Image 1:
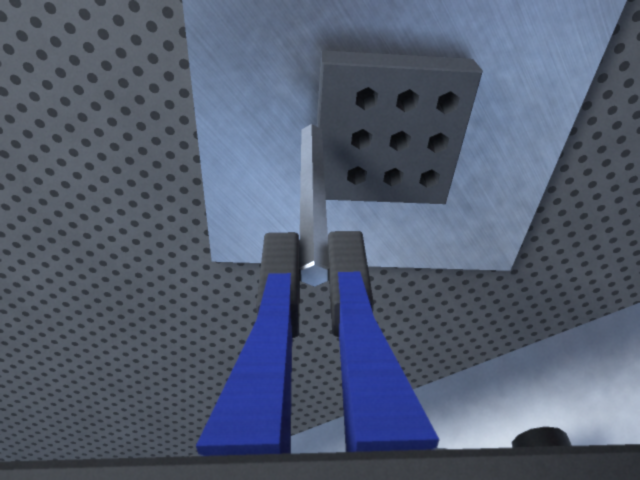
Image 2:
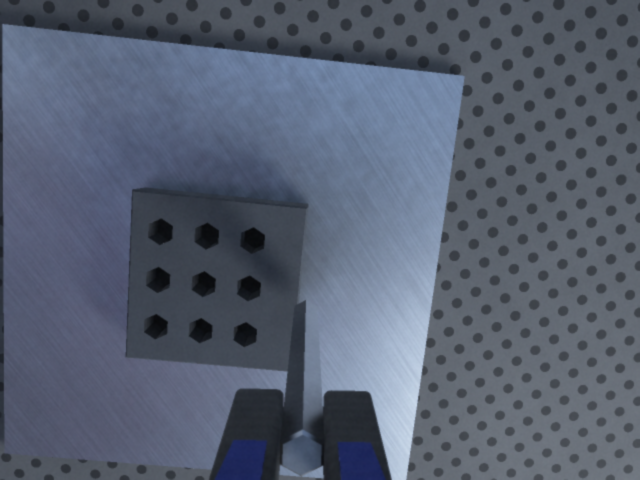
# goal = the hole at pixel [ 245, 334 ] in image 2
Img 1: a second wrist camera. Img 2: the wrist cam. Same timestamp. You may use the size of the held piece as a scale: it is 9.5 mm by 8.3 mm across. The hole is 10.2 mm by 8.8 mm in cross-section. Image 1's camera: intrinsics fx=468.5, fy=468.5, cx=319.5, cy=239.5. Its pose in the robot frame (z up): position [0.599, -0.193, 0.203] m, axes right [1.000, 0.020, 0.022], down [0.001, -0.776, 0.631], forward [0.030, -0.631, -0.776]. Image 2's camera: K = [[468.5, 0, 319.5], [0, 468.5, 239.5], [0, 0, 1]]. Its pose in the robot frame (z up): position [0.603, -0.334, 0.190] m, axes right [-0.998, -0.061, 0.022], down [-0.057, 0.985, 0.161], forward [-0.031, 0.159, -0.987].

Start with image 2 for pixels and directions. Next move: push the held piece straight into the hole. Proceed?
No. Twist the held piece 4° clockwise, as seen from its back end. Shift the held piece 20 mm left and 16 mm farther from the camera. Then guide it straight in.
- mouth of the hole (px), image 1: [366, 98]
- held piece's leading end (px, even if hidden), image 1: [311, 134]
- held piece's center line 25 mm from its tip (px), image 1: [312, 164]
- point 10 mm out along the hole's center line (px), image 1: [369, 109]
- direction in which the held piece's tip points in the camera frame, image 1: [-0.02, -0.63, 0.78]
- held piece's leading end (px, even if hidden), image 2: [305, 311]
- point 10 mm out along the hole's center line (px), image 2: [241, 344]
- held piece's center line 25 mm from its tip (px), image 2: [305, 337]
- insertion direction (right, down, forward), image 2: [-0.02, -0.16, 0.99]
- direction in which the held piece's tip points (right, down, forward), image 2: [-0.02, -0.16, 0.99]
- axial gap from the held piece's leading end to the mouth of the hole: 7 mm
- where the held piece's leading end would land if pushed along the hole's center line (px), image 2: [305, 306]
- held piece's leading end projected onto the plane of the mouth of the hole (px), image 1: [311, 126]
